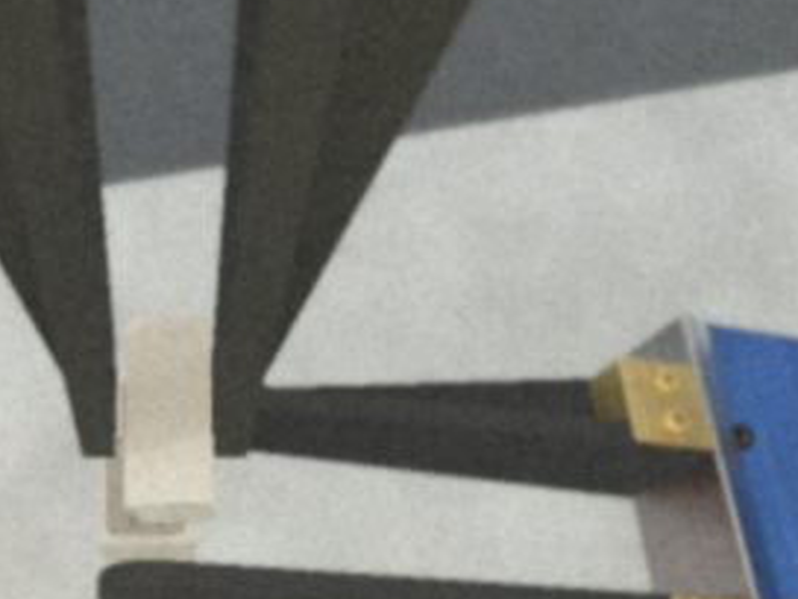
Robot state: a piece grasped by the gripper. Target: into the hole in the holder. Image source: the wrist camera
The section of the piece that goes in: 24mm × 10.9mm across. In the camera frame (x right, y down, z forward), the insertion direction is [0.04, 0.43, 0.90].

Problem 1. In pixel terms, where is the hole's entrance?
(145, 457)

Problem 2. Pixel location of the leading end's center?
(178, 439)

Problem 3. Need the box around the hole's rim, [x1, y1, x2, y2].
[106, 383, 186, 536]

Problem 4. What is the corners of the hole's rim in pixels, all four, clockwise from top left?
(106, 385), (181, 383), (186, 534), (106, 536)

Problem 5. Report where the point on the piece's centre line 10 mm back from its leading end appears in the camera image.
(171, 418)

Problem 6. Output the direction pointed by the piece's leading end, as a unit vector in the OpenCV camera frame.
[0.14, 0.30, 0.94]

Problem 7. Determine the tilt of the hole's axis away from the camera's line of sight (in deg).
23.6

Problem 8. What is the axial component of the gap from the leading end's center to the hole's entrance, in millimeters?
8.5

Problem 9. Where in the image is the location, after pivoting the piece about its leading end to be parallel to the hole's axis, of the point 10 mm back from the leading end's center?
(178, 408)

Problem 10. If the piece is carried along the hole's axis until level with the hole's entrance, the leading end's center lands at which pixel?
(178, 463)

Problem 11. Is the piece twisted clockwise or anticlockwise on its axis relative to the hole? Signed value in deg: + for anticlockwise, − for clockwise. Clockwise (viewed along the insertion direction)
-1.3

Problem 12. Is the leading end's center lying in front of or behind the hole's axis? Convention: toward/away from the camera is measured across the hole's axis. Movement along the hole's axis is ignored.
in front

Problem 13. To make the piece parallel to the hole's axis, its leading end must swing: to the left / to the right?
left

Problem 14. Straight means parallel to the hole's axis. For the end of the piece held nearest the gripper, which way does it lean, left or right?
left

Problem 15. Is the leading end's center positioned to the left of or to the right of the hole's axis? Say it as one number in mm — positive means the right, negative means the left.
+5.0

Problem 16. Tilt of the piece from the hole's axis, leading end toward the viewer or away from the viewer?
away
